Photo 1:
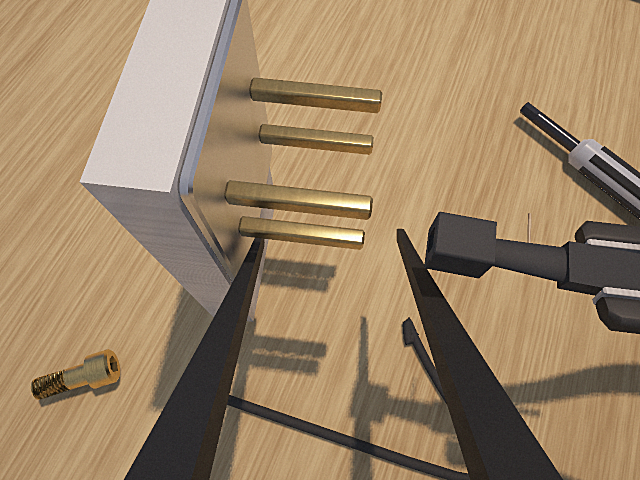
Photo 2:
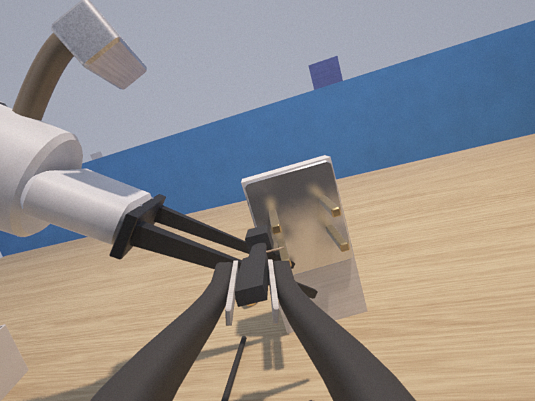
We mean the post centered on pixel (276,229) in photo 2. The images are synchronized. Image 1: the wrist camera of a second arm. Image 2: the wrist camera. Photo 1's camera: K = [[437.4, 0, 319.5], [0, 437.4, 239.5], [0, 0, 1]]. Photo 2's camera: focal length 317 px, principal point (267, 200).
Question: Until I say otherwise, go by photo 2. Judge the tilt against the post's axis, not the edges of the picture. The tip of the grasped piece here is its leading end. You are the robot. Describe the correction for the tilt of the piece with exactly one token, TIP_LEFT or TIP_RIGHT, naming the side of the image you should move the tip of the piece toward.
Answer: TIP_LEFT
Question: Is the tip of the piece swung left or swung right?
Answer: It's swung right.
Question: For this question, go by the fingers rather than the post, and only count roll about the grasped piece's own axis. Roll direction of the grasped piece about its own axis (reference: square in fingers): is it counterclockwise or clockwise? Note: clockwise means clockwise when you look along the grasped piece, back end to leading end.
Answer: Counterclockwise
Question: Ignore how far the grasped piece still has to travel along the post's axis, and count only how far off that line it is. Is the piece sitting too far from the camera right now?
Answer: No
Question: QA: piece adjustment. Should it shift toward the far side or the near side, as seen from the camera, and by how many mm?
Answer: Far side, 2.3 mm
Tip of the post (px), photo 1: (371, 208)
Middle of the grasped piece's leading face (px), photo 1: (431, 240)
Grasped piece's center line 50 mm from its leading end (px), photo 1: (622, 275)
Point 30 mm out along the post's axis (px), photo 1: (476, 220)
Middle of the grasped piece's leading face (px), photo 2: (260, 236)
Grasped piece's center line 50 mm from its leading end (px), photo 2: (253, 276)
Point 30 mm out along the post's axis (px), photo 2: (280, 246)
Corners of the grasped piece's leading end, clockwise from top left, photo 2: (247, 229), (268, 223), (274, 244), (253, 249)
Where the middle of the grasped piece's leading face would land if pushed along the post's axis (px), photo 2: (260, 228)
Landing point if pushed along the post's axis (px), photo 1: (370, 233)
